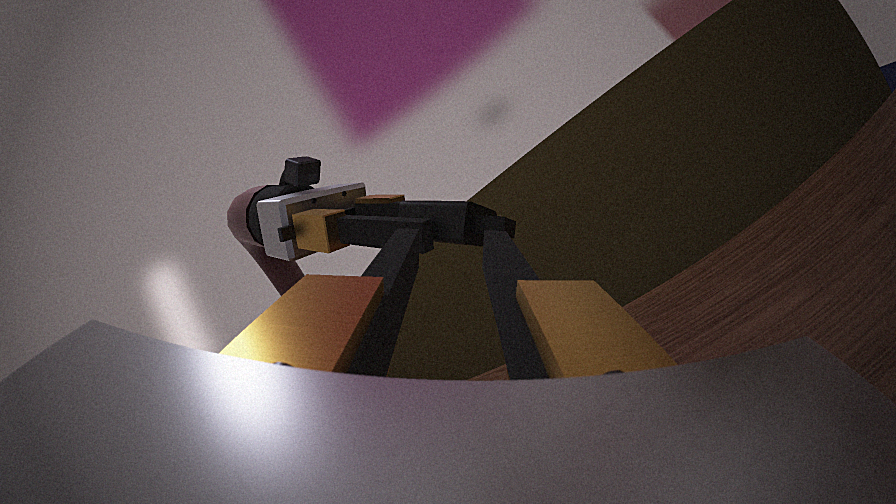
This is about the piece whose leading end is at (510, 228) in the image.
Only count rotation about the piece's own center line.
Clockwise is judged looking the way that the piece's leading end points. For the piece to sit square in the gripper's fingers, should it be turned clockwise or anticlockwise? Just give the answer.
Clockwise
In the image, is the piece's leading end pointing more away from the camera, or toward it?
Toward
